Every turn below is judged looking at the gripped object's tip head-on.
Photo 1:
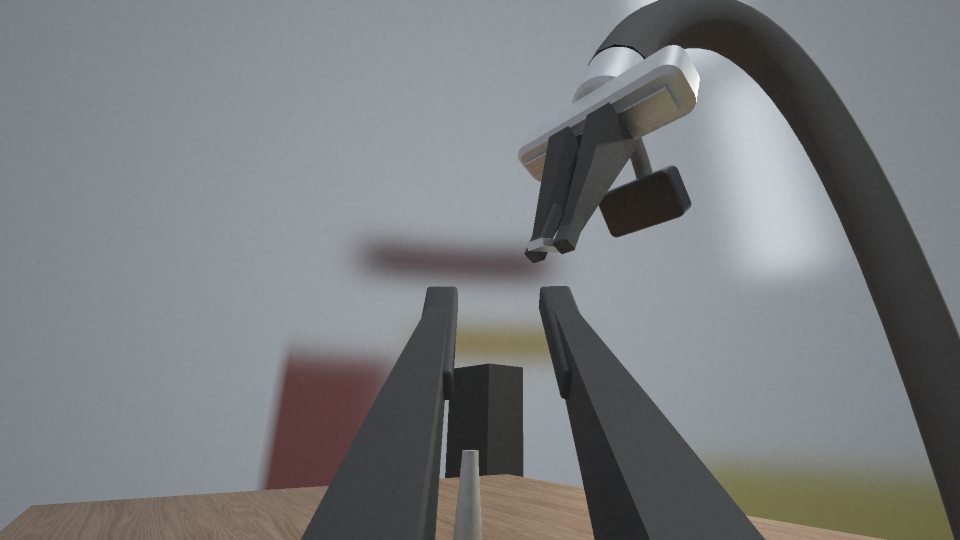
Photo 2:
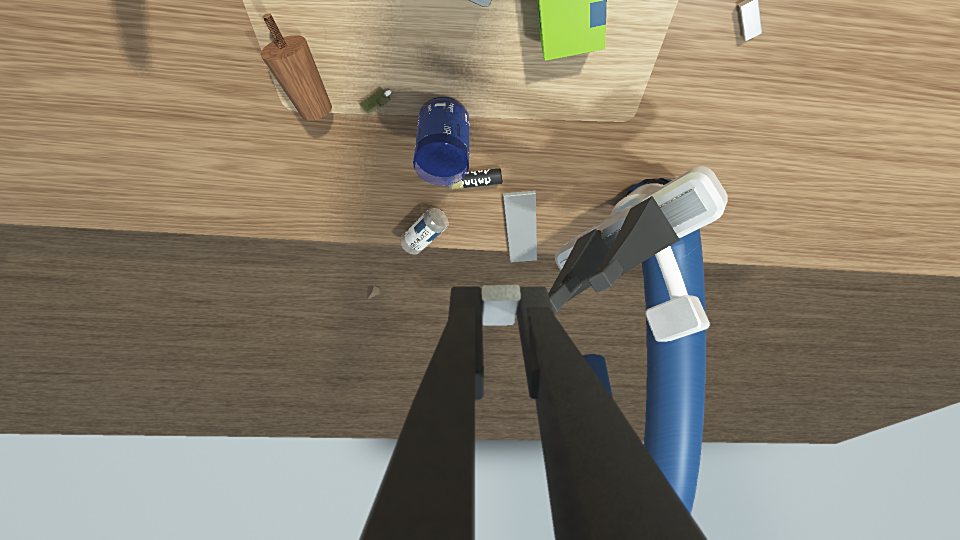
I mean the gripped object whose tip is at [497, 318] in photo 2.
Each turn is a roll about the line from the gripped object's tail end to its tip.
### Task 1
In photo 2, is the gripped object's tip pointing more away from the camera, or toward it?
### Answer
away
